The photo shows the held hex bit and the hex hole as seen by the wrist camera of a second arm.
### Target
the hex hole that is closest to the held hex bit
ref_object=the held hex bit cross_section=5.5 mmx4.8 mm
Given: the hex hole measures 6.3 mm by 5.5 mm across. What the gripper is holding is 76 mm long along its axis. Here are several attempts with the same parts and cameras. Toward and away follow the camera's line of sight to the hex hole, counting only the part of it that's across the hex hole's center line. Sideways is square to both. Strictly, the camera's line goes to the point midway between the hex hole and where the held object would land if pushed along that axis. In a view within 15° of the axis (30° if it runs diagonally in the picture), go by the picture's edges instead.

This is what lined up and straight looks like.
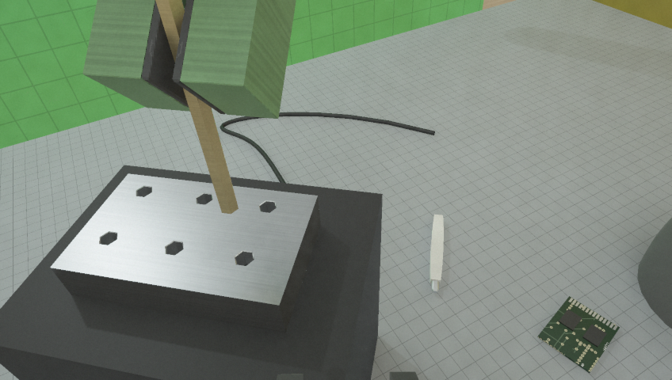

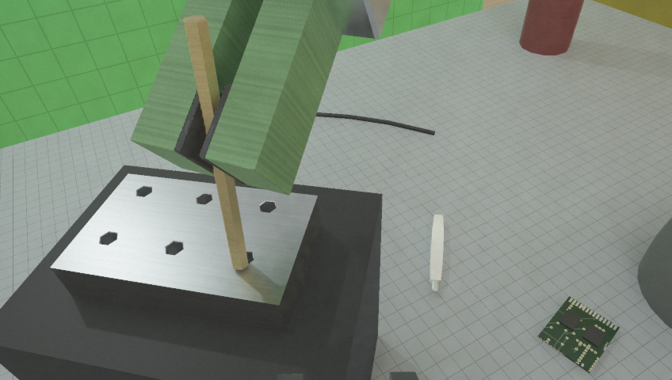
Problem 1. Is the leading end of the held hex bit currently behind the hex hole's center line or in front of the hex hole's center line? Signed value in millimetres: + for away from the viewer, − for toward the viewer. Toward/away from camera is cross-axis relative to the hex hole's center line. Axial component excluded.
-3
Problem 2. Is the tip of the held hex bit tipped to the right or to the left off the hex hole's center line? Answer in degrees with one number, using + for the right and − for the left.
-5
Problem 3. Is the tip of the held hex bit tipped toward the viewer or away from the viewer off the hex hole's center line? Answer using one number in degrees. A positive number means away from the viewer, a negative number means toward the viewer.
-5
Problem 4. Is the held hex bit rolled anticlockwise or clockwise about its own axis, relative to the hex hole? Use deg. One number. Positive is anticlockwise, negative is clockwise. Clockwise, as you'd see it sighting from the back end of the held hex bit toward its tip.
+4
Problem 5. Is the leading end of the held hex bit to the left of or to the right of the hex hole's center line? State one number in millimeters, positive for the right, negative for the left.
-2

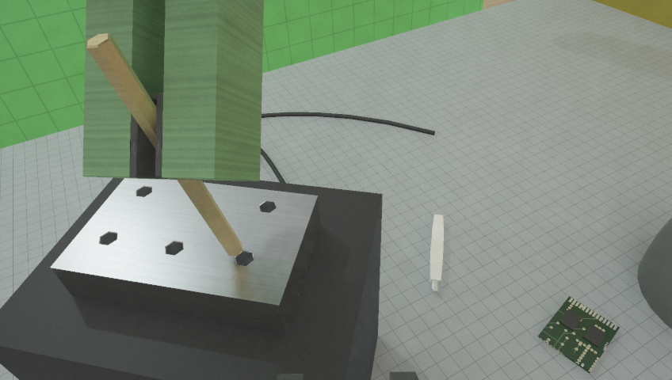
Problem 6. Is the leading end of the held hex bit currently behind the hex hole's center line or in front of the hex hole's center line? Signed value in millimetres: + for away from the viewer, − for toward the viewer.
+2
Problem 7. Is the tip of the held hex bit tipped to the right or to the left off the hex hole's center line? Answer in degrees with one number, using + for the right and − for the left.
+10
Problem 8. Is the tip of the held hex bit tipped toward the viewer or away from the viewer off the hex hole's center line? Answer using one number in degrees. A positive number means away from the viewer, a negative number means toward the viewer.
+2
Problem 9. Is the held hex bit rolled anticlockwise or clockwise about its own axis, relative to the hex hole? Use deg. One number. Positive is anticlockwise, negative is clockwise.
0
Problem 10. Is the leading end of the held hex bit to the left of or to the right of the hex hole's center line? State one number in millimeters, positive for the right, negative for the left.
-2
